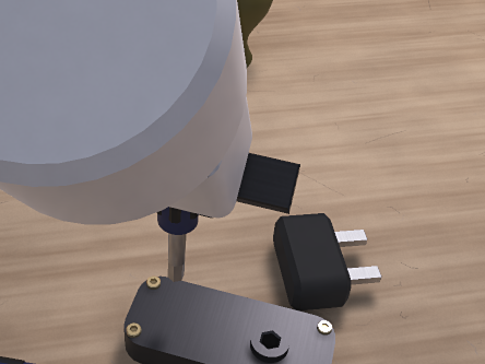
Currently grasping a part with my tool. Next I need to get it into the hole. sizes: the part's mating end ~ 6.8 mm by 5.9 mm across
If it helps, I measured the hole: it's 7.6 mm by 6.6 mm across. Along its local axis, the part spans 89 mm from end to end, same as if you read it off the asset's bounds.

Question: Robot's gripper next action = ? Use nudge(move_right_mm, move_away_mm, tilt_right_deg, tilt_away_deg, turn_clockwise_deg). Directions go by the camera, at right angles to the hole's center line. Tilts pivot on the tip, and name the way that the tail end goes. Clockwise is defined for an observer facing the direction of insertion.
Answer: nudge(40.7, -12.0, 0, -2, 0)
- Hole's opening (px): (270, 339)
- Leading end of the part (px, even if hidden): (175, 276)
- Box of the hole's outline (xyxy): [261, 332, 279, 347]
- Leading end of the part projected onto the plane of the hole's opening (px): (175, 304)
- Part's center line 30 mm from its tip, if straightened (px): (177, 227)
